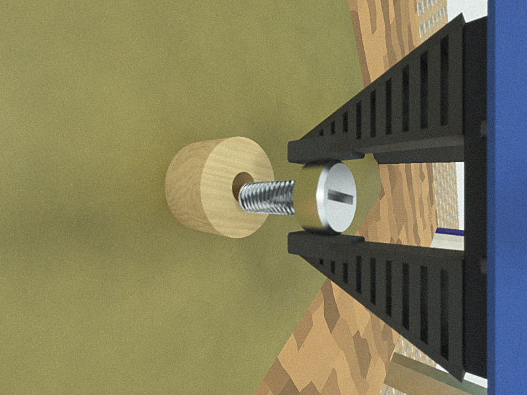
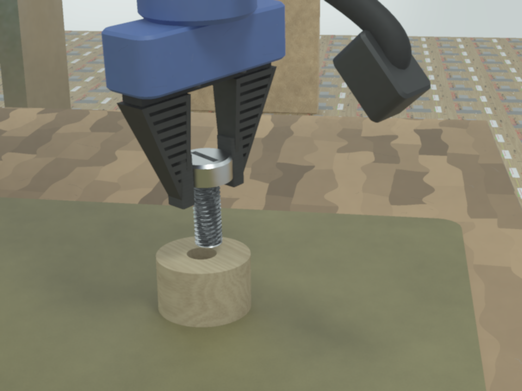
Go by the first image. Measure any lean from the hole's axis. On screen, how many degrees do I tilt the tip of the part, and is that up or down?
3°, up
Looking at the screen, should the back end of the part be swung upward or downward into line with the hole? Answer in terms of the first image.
downward
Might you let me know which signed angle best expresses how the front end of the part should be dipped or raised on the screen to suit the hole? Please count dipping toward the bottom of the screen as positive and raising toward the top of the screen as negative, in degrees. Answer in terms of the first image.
-3°
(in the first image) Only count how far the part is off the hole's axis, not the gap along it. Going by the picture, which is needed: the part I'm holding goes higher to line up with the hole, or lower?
higher
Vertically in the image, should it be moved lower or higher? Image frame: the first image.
Higher
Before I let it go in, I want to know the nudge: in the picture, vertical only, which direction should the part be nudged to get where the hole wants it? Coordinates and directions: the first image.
Up
